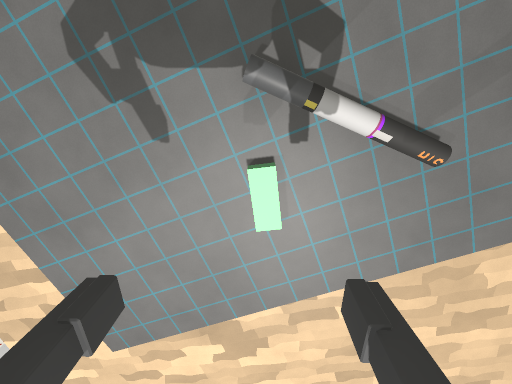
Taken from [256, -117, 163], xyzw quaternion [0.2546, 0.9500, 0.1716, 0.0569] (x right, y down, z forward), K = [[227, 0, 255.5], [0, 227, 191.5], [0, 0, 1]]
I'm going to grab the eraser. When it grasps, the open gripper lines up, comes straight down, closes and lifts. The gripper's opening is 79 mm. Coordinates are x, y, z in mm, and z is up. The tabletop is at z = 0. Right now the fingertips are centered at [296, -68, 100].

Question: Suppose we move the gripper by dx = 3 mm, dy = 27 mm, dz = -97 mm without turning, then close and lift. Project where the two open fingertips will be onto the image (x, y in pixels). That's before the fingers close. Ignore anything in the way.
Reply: [211, 222] and [311, 224]

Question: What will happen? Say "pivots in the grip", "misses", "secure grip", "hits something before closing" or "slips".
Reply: secure grip
